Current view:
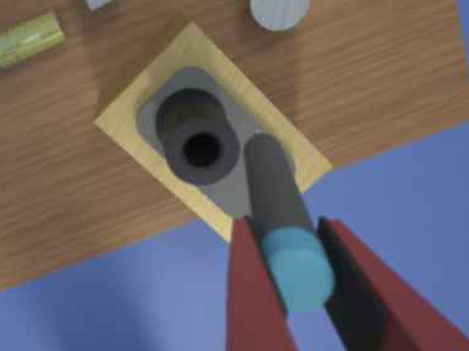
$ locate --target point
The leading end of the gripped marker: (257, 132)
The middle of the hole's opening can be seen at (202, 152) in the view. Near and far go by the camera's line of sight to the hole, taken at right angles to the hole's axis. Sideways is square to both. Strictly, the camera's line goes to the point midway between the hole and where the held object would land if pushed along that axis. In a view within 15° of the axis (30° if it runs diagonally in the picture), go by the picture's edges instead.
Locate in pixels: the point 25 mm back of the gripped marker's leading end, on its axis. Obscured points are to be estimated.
(262, 150)
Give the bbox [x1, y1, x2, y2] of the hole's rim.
[184, 134, 221, 168]
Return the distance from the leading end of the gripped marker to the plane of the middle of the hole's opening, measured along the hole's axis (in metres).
0.0040
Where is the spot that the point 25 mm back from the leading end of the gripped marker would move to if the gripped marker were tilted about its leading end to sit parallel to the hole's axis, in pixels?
(275, 155)
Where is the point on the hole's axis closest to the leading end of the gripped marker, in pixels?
(204, 155)
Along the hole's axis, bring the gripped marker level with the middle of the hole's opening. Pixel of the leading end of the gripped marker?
(255, 129)
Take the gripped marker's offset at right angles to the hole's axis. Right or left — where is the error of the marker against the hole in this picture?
Right
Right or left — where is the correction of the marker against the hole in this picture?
Left
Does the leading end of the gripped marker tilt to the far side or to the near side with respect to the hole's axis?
Far side
